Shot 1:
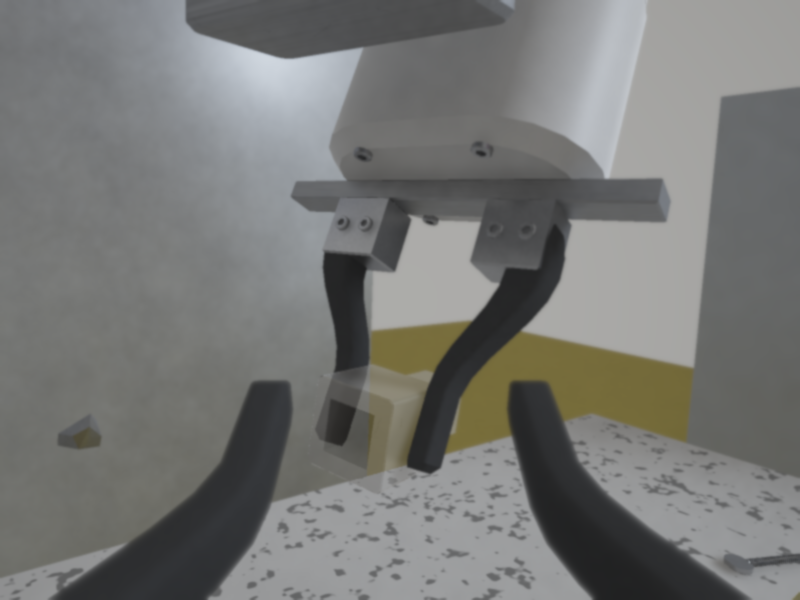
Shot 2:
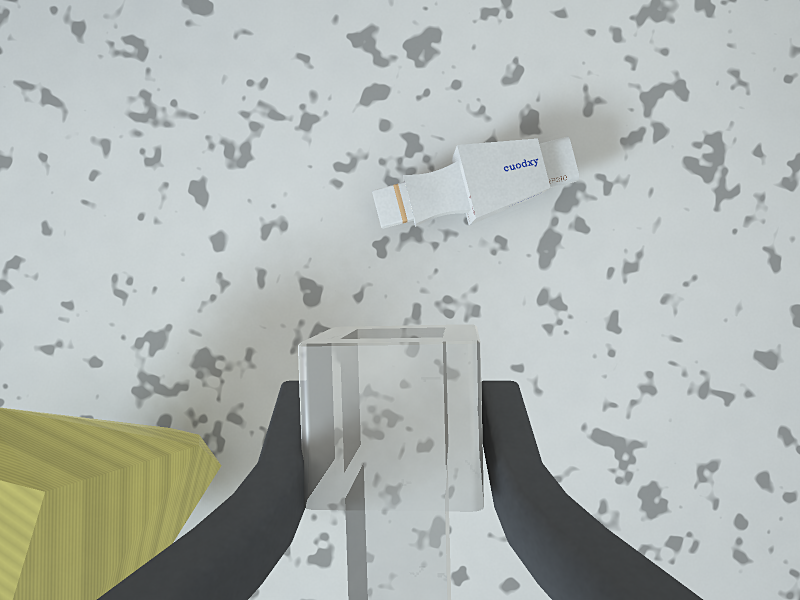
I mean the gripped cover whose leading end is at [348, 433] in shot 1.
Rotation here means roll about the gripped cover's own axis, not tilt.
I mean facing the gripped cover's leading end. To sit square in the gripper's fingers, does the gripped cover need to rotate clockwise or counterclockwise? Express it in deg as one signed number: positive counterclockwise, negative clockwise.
5.8
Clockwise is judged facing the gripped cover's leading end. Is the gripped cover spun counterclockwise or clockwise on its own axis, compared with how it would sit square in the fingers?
Clockwise
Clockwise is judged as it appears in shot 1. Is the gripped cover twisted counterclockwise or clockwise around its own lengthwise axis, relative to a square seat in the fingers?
Clockwise
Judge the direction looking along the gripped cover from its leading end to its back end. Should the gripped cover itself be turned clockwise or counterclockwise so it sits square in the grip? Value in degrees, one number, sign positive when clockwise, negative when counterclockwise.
-5.8
